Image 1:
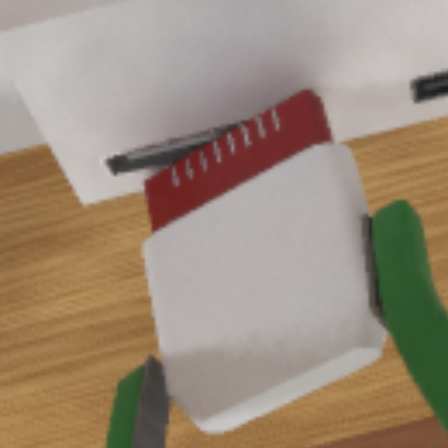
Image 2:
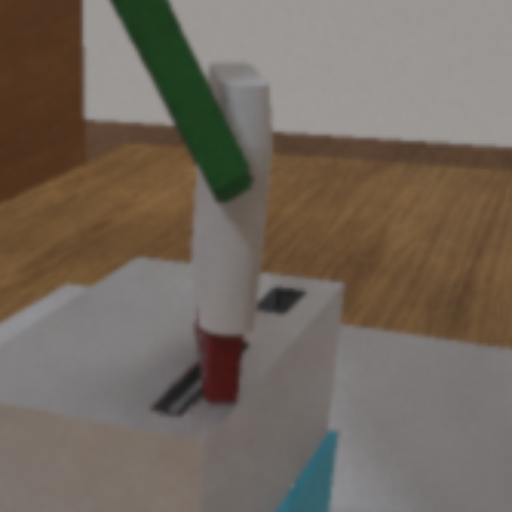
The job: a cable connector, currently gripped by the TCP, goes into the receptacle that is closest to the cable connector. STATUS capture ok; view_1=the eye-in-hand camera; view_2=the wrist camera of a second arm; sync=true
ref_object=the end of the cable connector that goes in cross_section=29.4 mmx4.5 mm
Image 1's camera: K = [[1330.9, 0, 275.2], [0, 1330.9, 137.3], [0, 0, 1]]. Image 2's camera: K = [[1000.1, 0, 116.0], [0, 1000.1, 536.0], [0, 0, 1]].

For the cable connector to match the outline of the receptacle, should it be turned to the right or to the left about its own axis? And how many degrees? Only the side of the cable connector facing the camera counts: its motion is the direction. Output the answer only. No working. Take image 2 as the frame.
left, 24 degrees
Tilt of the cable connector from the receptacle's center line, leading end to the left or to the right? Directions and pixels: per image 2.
left
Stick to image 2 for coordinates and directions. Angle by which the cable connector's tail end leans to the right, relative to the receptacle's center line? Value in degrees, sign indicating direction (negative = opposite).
2
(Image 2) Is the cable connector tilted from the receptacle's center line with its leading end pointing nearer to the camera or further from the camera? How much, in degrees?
nearer, 1 degree
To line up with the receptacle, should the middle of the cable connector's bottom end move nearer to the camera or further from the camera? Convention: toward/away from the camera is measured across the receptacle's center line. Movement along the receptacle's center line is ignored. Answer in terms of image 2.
nearer
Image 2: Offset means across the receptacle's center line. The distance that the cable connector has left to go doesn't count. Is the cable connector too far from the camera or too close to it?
Too far from the camera, by 2.9 mm.
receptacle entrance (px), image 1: (207, 142)
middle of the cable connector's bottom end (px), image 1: (230, 141)
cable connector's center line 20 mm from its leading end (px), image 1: (258, 261)
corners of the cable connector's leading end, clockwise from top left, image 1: (140, 181), (307, 86), (324, 99), (159, 192)
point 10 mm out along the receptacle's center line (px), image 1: (218, 200)
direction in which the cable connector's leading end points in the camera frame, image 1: [-0.21, -0.81, 0.56]
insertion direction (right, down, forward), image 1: [-0.18, -0.80, 0.57]
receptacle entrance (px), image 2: (204, 374)
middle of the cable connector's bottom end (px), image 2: (214, 364)
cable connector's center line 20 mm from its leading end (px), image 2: (225, 226)
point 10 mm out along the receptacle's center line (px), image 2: (206, 307)
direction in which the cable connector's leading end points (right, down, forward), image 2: [-0.03, 0.86, 0.51]
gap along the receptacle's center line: 0.5 mm
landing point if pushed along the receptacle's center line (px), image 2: (214, 367)
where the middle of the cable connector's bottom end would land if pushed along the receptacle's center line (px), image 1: (230, 138)
